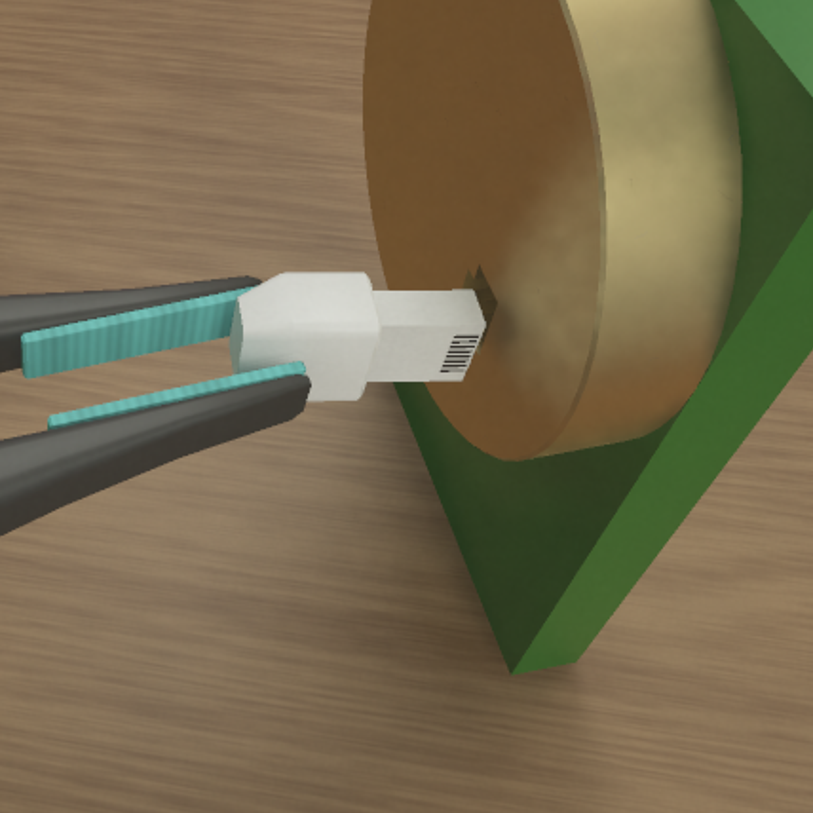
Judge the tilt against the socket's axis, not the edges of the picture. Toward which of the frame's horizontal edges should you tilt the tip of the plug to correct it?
Toward the top edge

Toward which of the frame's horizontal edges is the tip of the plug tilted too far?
Toward the bottom edge

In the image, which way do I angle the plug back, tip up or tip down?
Tip up

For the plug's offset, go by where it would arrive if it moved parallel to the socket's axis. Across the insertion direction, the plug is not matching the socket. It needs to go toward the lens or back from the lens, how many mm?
Back from the lens, 2.2 mm.

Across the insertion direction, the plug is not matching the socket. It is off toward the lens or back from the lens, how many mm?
Toward the lens, 2.2 mm.

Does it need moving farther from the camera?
Yes.

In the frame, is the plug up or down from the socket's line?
It's down from the line in the frame.

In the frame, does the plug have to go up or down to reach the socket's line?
It has to go up in the frame.

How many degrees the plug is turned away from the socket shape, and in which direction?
4° counterclockwise

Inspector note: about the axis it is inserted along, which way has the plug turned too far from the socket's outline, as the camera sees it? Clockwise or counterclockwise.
counterclockwise

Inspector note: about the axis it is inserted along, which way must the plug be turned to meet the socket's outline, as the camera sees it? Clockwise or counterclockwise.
clockwise
